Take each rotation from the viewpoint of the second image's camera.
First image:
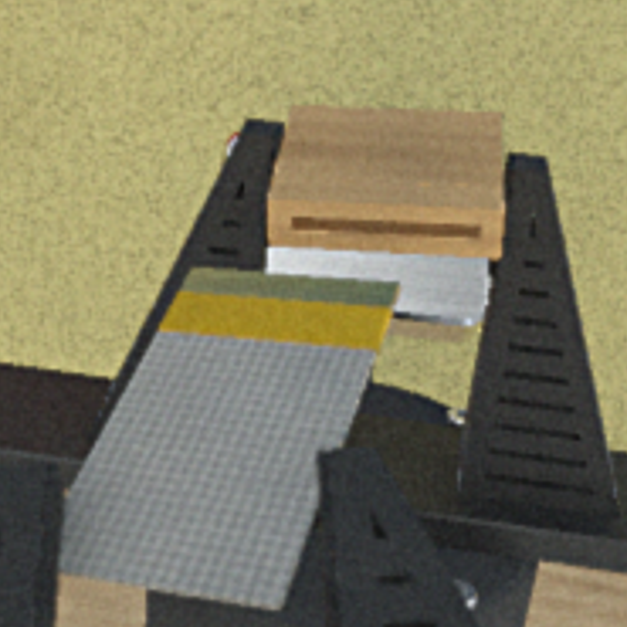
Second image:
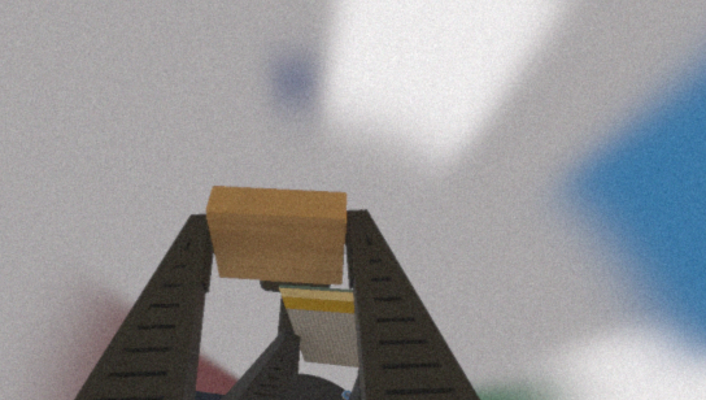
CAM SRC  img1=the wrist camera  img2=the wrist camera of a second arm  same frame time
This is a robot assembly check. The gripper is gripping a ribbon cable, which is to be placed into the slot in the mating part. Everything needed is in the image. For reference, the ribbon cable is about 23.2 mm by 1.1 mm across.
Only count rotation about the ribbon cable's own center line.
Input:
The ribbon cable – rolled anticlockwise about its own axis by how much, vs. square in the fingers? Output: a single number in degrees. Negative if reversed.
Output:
-10

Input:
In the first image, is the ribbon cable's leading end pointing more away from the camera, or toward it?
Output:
away
